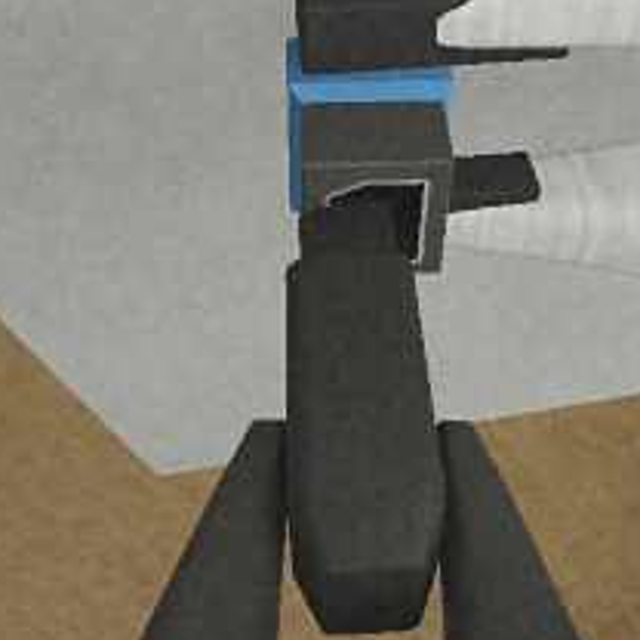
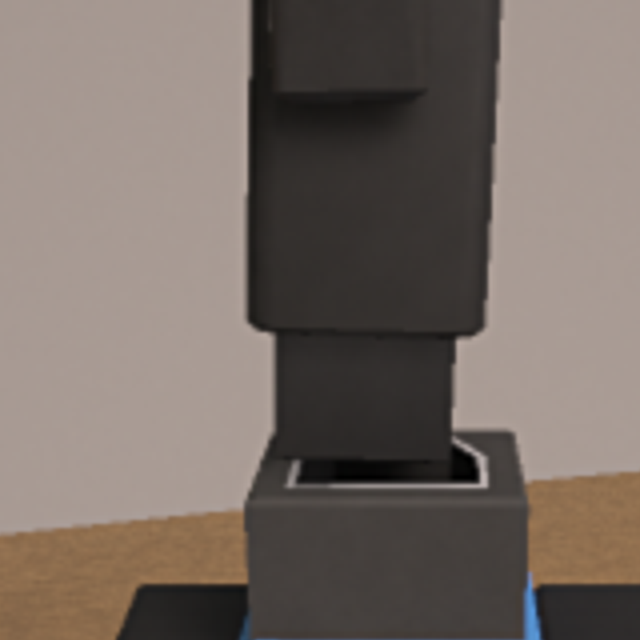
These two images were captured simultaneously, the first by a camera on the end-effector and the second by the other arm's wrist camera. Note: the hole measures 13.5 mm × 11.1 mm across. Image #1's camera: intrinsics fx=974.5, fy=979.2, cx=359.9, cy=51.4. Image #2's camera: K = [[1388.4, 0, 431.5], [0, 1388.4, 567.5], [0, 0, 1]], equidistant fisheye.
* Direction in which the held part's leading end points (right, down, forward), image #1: [-0.07, -0.58, 0.81]
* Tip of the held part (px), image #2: [363, 440]
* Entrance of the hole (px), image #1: [375, 223]
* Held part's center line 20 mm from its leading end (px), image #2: [370, 185]
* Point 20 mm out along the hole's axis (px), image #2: [387, 198]
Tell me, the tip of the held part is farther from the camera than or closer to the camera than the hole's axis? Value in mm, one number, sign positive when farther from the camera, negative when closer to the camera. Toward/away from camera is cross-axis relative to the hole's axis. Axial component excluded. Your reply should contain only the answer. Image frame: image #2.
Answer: +3.7
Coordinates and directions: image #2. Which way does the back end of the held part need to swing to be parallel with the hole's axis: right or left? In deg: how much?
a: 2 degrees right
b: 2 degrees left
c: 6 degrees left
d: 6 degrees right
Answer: b
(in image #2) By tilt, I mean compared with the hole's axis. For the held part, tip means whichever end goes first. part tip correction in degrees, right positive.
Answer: 2
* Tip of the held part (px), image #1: [345, 240]
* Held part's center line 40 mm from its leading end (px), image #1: [369, 577]
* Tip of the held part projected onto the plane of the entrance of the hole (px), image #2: [363, 448]
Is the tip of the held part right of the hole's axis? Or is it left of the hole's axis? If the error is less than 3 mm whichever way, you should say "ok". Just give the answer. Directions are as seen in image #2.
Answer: ok
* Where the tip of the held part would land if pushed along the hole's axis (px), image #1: [344, 236]
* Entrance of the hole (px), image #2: [389, 462]
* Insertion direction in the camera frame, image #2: [0.00, 0.93, 0.37]
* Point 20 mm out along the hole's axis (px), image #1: [389, 368]
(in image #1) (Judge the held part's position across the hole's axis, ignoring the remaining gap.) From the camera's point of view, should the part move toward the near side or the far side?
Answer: Toward the near side.
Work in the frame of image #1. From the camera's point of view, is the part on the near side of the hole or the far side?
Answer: The far side.
